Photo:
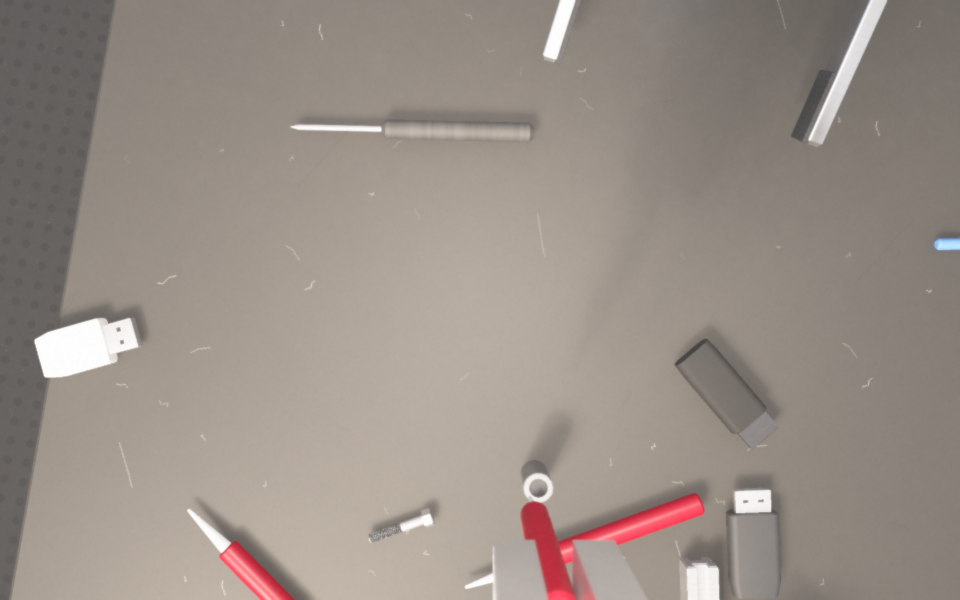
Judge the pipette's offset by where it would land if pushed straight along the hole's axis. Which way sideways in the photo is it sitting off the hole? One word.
left
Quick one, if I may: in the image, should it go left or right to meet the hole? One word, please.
right
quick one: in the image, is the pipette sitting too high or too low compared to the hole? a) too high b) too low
a
